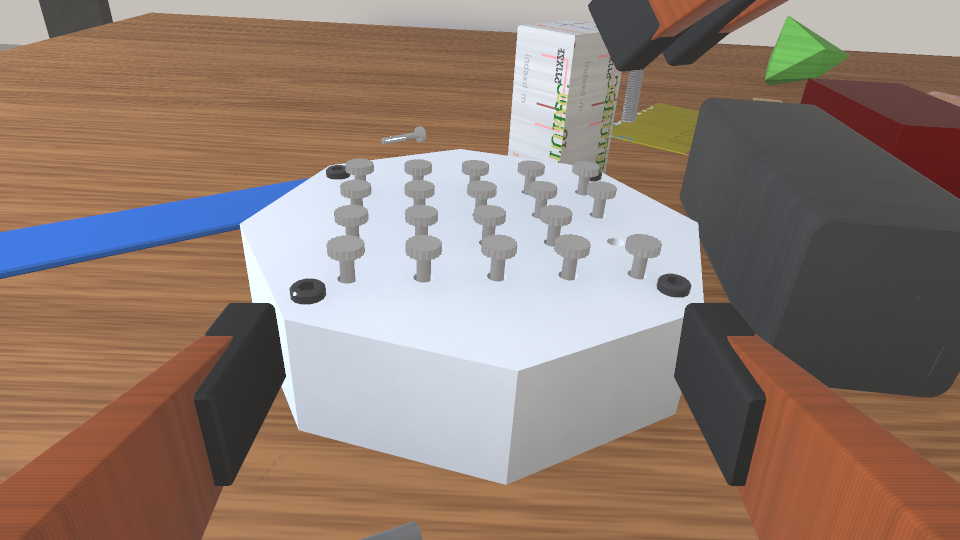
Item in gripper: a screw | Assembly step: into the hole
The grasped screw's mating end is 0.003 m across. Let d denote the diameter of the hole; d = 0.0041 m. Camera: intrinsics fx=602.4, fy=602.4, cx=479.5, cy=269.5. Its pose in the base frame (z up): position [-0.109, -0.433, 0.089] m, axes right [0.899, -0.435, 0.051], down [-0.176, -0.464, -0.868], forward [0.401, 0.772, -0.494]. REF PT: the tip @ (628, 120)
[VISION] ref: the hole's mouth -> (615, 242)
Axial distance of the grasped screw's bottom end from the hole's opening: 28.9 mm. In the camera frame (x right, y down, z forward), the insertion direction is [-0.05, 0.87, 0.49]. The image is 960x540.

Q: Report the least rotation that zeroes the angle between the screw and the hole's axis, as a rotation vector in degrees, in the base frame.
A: [0, 0, 0]
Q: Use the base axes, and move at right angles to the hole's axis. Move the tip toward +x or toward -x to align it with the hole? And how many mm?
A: +x, 2.6 mm
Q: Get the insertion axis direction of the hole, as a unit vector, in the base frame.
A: [0.00, 0.00, -1.00]
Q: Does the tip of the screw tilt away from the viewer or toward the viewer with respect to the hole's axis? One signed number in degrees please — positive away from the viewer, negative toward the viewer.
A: 0
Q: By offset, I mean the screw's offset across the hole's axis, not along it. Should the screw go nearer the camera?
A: No
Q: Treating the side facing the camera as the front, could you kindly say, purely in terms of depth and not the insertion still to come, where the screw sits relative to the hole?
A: In front of it
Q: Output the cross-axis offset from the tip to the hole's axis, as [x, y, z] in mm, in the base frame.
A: [2.6, 0.1, 0.0]
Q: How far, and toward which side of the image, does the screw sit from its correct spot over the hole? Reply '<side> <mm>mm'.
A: left 1.9mm
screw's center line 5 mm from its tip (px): (632, 96)
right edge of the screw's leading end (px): (635, 121)
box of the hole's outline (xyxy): [606, 238, 624, 246]
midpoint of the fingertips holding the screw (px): (641, 36)
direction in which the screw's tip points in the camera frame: [-0.05, 0.87, 0.49]
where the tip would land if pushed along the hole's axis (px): (606, 244)
